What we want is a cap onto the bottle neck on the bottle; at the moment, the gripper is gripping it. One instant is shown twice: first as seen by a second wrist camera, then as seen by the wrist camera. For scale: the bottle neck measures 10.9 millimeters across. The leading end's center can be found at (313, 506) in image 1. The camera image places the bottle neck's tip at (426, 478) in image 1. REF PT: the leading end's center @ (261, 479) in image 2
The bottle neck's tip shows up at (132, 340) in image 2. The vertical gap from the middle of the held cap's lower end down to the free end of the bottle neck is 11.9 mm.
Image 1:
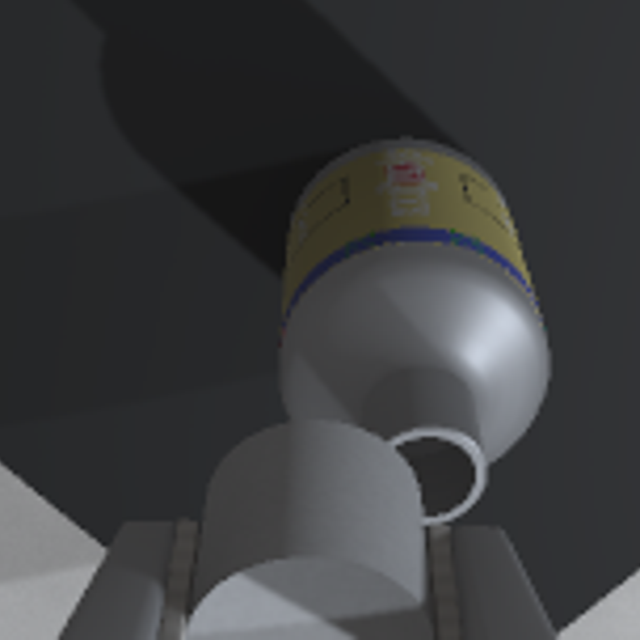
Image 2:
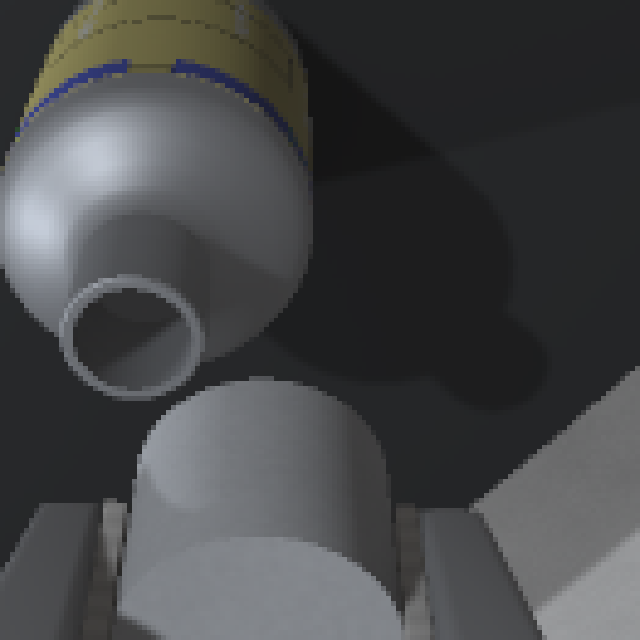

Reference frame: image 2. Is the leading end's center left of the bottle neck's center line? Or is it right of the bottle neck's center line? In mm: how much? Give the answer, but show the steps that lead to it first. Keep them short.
Leading end at (261, 479), bottle neck at (132, 340)
Gap along the axis ≈ 11.9 mm
Pushed straight on, it lands at (263, 396)
Its miss has a component of 136.4 px right
Scale that way ≈ 13.43 px/mm
Offset = 136.4 / 13.43 = 10.2 mm
Final answer: Right, 10.2 mm
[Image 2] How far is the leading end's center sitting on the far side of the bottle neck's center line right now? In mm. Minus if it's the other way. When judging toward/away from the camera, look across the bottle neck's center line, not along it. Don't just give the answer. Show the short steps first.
Image 2: leading end at (261, 479), bottle neck at (132, 340)
Image 1: leading end at (313, 506), bottle neck at (426, 478)
Let g be the gap along the axis, d the offset away from image 2's camera, and s the offset to the right in image 2
s ≈ 10.2 mm
In image 2 it looks 8.5 mm out along the axis: 0.49 g + 0.87 d - 0.07 s = 8.5
In image 1 it looks 1.4 mm out along the axis: 0.54 g - 0.82 d - 0.17 s = 1.4
Solving: g = 11.8 mm, d = 3.9 mm
Final answer: 3.9
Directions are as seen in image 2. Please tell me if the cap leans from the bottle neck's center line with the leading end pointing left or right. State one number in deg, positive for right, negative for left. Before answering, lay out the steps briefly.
Leading end at (261, 479)
10 mm back along its center line: (259, 560)
If it were straight, that would be at (259, 560)
The difference has a component of 0.0 px right
At about 15.72 px/mm, that's 0.0 / 15.72 = 0.0 mm
Its back end leans asin(0.0 / 10) = 0° that way
Final answer: 0
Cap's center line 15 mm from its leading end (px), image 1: (310, 616)
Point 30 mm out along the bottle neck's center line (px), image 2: (91, 570)
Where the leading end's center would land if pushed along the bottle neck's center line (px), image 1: (315, 434)
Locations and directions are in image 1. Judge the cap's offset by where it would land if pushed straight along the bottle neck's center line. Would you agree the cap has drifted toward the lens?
Yes
